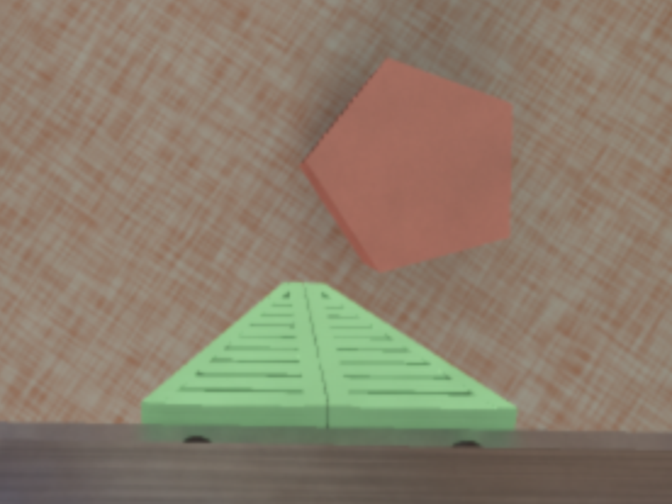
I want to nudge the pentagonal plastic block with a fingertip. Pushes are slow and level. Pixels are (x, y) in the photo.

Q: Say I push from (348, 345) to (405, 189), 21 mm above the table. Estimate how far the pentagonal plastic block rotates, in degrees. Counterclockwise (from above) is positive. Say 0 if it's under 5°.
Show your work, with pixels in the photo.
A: In the photo, it goes mostly up.
The center of mass is at (407, 168). Projected to the push's height, it's at (412, 167).
The push's line passes through the center of mass.
Pushing up, through the center of mass, slides it with almost no turn.
Answer: 0
